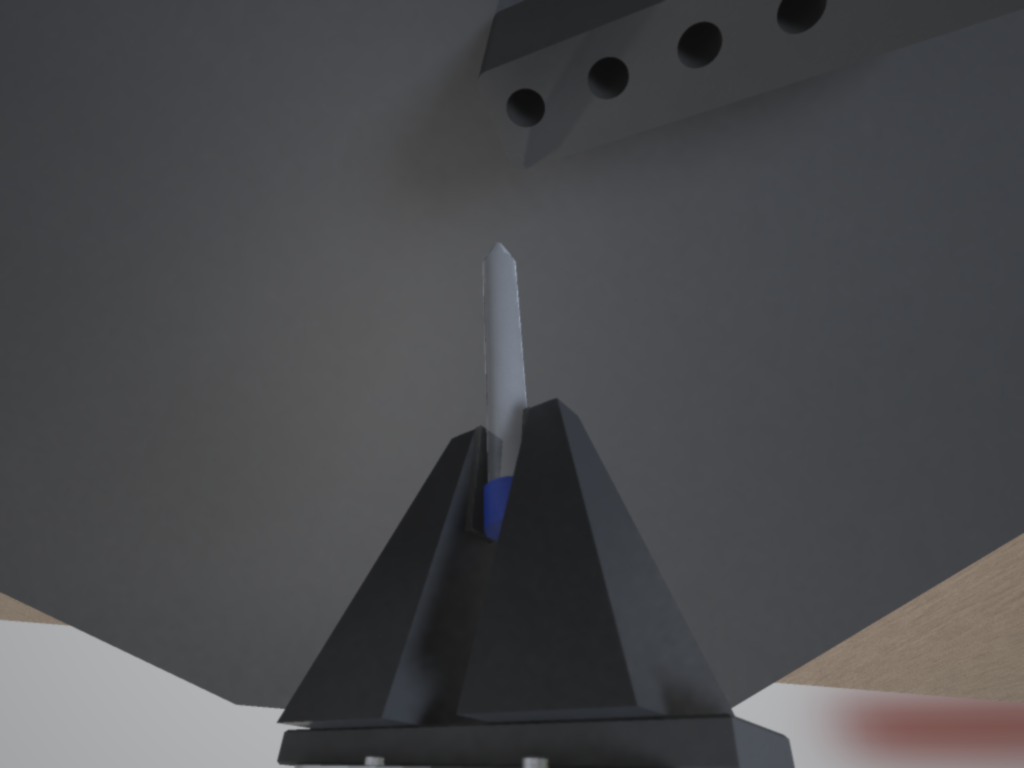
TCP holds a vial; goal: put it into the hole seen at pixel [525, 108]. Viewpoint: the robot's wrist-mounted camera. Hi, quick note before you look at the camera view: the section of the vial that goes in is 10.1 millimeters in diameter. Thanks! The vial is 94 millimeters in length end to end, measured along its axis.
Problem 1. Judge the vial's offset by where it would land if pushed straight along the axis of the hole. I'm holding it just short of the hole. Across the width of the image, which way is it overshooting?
To the left.
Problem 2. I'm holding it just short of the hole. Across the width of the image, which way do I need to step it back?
To the right.
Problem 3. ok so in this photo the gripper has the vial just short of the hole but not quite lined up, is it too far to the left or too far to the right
too far to the left
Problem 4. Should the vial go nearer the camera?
Yes
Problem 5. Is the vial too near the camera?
No
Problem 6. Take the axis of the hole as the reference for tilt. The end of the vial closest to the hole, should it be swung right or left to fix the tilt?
It should be swung right.
